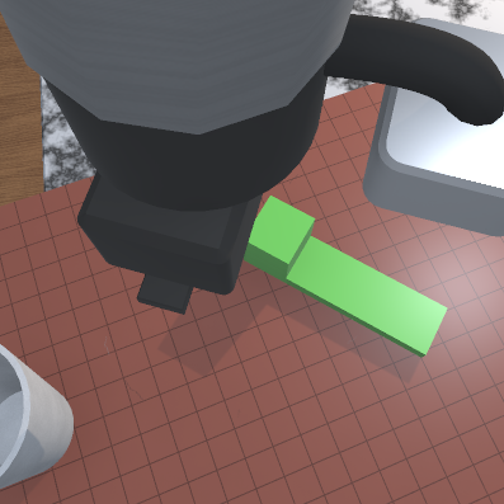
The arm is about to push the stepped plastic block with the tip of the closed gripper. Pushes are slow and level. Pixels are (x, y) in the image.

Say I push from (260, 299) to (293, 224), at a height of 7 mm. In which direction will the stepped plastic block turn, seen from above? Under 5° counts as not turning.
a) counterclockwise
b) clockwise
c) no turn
b
